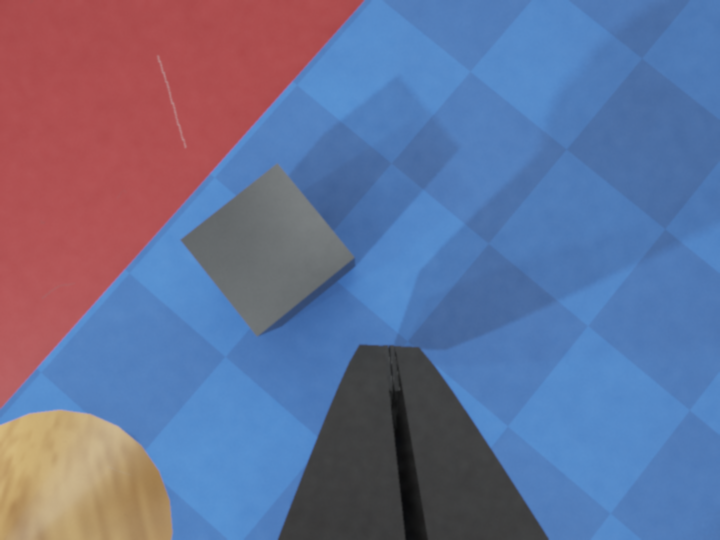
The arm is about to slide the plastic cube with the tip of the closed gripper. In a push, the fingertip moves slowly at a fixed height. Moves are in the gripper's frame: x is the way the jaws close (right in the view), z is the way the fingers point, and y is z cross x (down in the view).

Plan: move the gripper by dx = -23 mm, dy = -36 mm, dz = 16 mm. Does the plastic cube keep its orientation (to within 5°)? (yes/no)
no

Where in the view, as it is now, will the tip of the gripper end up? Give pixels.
(319, 238)
